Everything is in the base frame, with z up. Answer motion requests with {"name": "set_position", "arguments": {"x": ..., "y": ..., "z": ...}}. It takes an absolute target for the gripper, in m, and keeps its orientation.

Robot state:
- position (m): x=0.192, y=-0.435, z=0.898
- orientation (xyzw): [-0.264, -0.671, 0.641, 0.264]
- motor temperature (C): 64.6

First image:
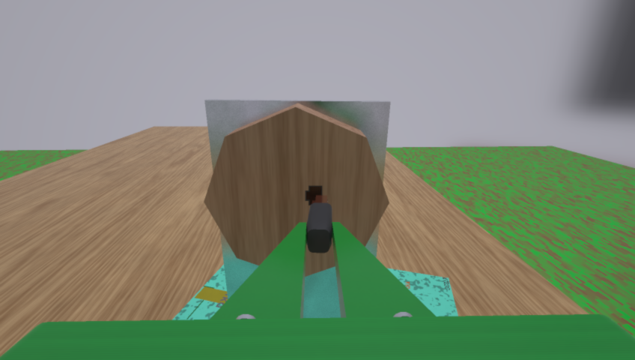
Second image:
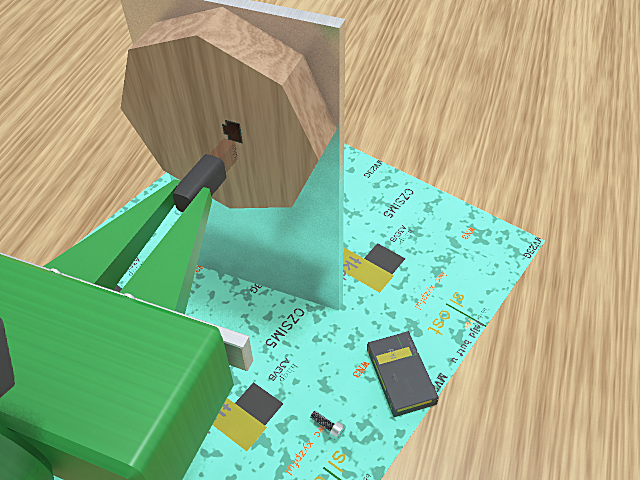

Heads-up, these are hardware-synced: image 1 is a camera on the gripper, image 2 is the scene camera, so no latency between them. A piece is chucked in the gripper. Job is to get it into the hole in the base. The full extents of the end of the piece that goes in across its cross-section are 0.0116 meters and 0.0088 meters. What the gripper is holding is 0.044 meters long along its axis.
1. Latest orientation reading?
[-0.264, -0.671, 0.641, 0.264]
